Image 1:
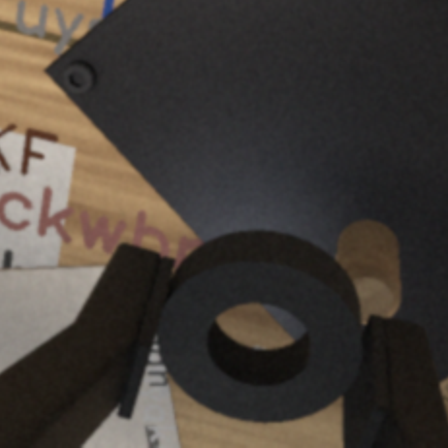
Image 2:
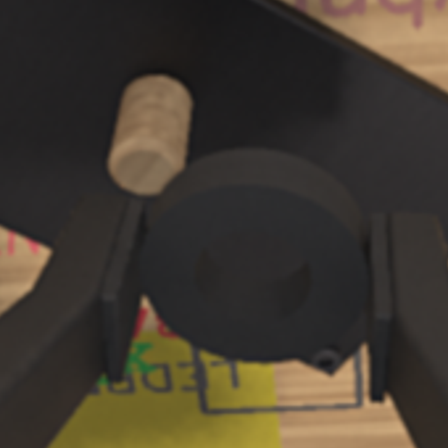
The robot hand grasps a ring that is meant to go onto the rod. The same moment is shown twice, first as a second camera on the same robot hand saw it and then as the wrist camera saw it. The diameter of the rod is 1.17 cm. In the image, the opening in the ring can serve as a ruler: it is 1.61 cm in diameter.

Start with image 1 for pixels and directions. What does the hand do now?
Swing the ring's back end 3° left and 5° to the near side, pivoting on its leading end. Shift the ring 17.2 mm right and 4.2 mm to the far side. Then push it straight on.
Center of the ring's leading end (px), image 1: (262, 309)
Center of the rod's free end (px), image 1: (367, 300)
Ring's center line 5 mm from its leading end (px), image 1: (260, 332)
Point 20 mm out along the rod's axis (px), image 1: (365, 382)
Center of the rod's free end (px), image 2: (145, 172)
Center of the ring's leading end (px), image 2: (257, 237)
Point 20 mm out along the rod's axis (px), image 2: (127, 278)
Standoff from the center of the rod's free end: 12.2 mm
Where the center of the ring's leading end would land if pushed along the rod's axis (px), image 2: (258, 176)
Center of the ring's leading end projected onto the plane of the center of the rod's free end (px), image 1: (271, 265)
